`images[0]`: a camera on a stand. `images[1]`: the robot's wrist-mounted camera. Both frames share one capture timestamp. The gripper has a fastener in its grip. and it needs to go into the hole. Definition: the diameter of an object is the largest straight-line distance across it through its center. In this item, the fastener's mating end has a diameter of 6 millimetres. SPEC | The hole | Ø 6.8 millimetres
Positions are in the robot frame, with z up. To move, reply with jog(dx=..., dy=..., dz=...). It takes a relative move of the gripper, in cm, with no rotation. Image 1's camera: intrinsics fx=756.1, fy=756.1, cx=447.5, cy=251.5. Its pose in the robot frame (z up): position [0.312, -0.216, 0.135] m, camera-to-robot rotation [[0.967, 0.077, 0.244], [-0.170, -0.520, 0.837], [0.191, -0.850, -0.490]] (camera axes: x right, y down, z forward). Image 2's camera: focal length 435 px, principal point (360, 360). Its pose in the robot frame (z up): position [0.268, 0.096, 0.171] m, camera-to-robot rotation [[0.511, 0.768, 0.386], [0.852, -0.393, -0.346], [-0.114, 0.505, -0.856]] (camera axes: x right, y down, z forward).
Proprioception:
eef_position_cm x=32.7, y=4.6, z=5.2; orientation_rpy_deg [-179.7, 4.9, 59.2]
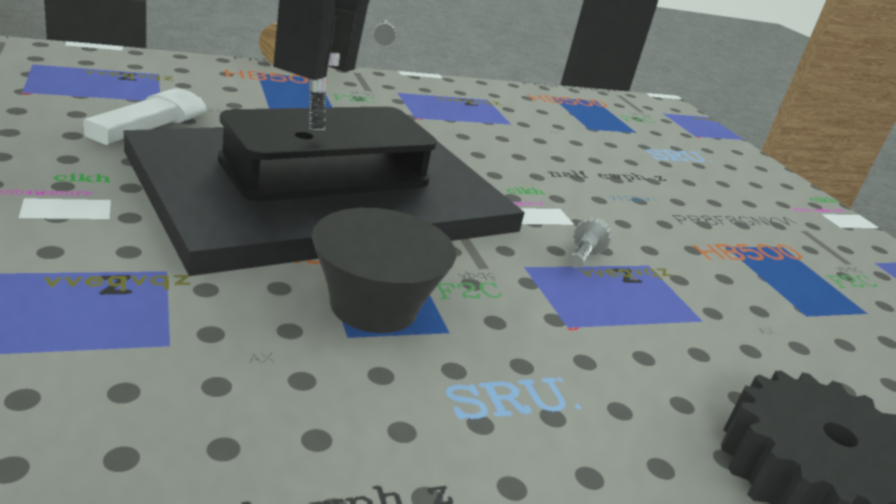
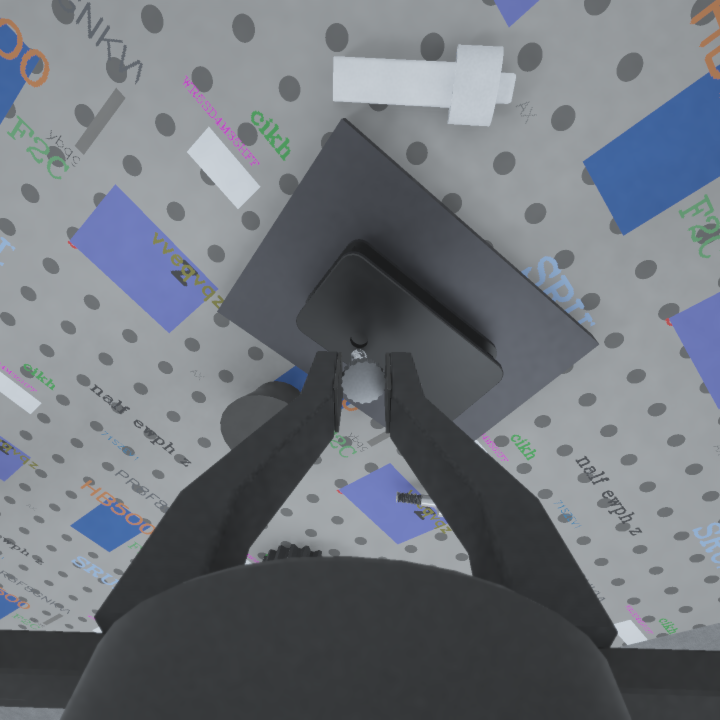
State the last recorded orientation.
[-179.7, 4.9, 59.2]
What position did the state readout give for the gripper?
x=32.7, y=4.6, z=5.2
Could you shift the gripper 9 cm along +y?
jog(dx=0.0, dy=9.0, dz=0.0)
